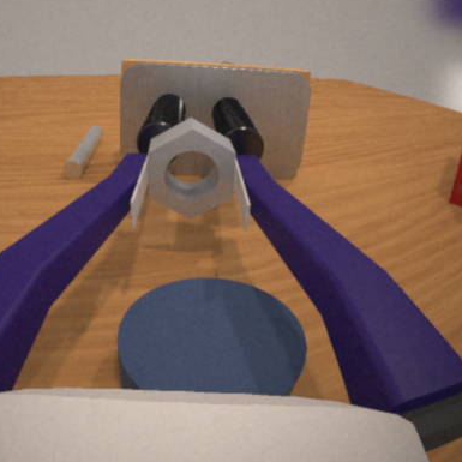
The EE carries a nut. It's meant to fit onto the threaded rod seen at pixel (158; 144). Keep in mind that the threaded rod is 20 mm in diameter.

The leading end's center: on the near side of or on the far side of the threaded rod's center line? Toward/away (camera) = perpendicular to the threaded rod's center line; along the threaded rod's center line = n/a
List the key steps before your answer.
Leading end at [190, 160], threaded rod at [158, 144]
Gap along the axis ≈ 2.5 mm
Pushed straight on, it lands at [190, 158]
Its miss has a component of 8.4 px to the far side
Scale that way ≈ 2.23 px/mm
Offset = 8.4 / 2.23 = 3.8 mm
Final answer: Far side
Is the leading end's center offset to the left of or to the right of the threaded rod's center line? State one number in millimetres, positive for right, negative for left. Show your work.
Leading end at [190, 160], threaded rod at [158, 144]
Gap along the axis ≈ 2.5 mm
Pushed straight on, it lands at [190, 158]
Its miss has a component of 33.1 px right
Scale that way ≈ 2.37 px/mm
Offset = 33.1 / 2.37 = 14.0 mm
Final answer: 14.0
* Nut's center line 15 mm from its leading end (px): [191, 174]
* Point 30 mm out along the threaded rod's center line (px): [150, 172]
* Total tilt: 3°
